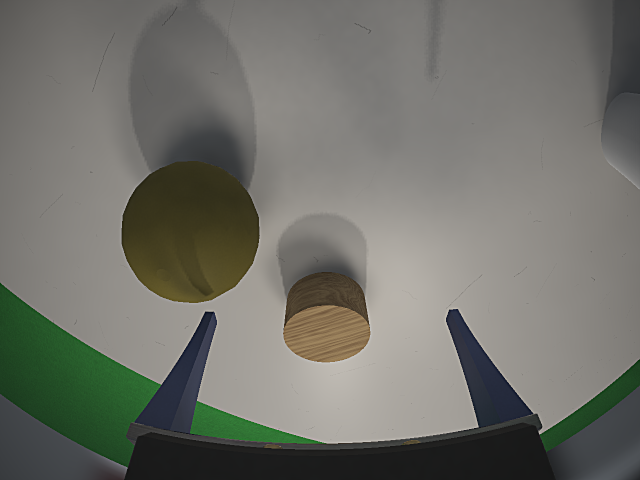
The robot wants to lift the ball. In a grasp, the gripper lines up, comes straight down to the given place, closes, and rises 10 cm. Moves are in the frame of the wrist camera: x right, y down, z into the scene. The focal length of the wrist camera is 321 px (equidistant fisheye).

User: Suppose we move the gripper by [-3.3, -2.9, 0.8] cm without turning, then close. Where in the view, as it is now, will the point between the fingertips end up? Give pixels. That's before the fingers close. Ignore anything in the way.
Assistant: [256, 248]

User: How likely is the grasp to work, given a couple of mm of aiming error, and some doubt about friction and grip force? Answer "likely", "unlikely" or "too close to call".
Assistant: unlikely

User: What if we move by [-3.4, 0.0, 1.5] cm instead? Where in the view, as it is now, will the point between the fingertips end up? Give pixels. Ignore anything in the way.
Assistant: [258, 310]

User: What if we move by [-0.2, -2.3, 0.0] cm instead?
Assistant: [328, 263]
